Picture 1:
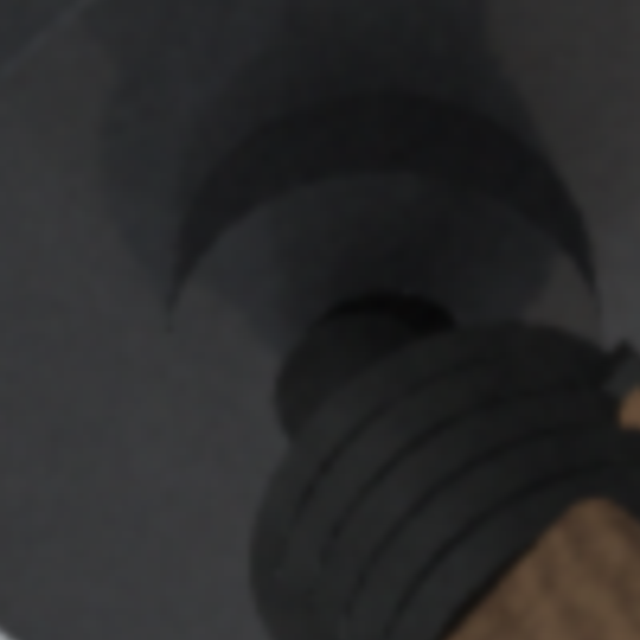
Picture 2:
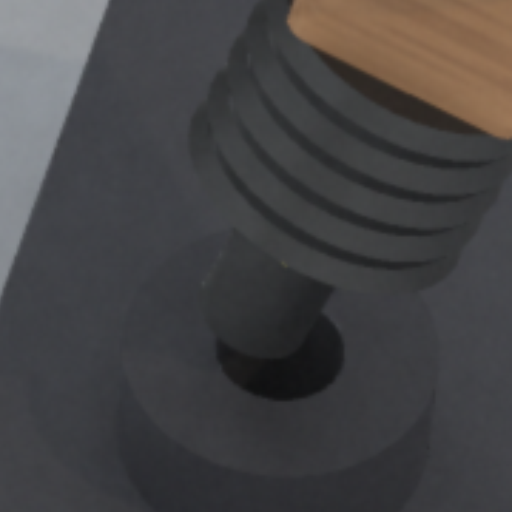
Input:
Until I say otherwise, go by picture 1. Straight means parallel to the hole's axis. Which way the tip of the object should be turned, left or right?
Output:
It should be turned to the right.

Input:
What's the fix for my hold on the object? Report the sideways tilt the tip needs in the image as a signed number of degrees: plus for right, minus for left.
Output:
23°

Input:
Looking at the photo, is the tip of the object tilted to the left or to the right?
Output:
To the left.

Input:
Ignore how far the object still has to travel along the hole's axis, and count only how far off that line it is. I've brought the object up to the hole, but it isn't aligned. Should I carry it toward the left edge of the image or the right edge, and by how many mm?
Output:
The right edge, 2.1 mm

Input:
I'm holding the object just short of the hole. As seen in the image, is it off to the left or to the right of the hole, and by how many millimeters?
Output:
To the left, 2.1 mm

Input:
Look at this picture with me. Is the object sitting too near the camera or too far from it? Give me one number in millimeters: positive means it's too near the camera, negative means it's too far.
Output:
+1.2 mm

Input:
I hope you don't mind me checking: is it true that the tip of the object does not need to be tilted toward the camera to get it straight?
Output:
Yes
